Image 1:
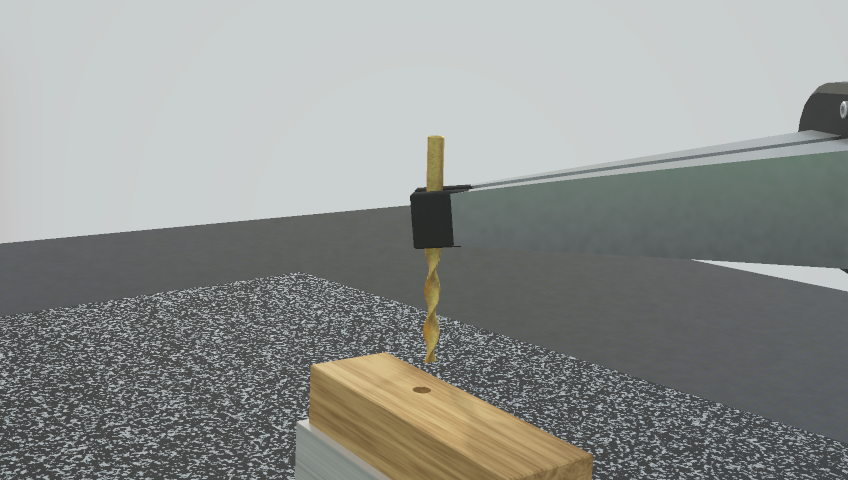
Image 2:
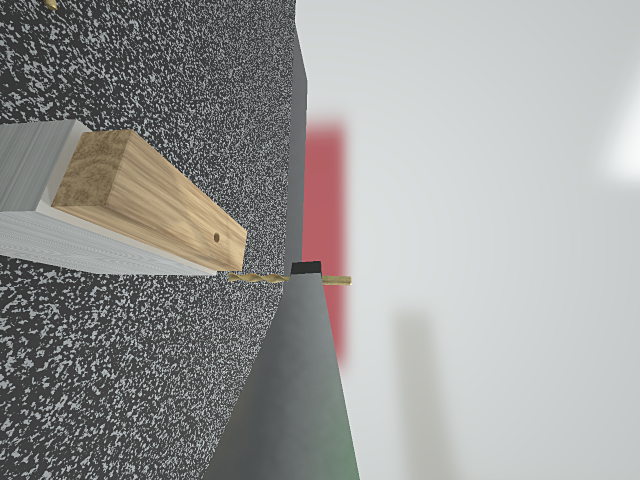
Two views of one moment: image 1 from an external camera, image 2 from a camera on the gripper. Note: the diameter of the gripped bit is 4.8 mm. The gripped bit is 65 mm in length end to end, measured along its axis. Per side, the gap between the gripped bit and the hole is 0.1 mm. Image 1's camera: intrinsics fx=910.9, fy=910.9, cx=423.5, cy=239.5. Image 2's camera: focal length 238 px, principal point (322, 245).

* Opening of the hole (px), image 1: (421, 390)
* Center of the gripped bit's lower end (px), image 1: (430, 361)
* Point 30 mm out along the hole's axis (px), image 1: (427, 279)
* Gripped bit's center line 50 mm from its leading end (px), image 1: (434, 189)
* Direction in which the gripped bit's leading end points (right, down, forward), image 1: [-0.02, 0.99, 0.13]
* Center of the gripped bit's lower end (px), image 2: (229, 276)
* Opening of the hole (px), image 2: (216, 237)
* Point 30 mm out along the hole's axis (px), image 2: (276, 237)
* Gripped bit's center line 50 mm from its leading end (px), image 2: (322, 280)
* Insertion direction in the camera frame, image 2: [-0.99, 0.00, 0.12]
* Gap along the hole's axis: 0.2 mm
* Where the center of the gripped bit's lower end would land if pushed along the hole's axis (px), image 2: (229, 276)
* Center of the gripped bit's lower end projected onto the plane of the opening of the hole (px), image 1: (430, 361)

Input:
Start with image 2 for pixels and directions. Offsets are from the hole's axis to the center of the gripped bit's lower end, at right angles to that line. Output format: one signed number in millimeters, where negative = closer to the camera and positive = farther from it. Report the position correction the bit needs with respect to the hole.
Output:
-13.0

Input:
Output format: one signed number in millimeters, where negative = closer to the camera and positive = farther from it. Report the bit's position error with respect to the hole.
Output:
13.0

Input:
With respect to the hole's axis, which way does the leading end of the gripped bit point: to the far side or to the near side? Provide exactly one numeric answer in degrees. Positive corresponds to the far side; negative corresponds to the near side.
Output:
-3

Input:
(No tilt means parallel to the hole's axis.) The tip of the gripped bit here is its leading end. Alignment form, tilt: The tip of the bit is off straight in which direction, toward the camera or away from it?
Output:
The tip is off straight by 3° toward the camera.

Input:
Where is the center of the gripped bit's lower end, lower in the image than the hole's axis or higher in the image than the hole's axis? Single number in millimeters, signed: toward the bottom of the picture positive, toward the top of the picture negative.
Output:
+20.1

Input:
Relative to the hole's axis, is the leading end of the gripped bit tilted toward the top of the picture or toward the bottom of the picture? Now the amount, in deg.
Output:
Up, 1°

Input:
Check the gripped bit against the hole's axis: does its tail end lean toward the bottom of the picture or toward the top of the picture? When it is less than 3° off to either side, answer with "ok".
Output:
ok
